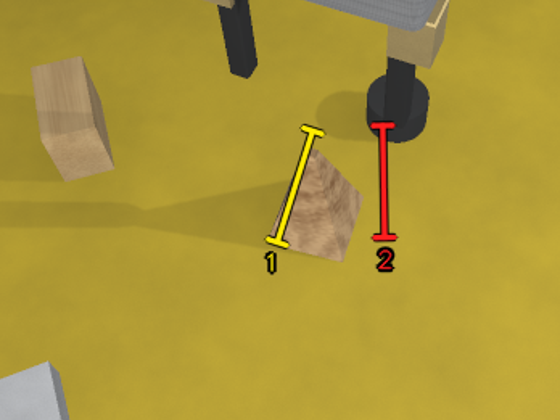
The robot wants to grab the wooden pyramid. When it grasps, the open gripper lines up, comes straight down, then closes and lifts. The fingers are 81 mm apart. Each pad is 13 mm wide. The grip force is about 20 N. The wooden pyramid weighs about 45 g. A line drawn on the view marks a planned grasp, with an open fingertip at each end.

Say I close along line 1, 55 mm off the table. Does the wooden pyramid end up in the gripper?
Yes.
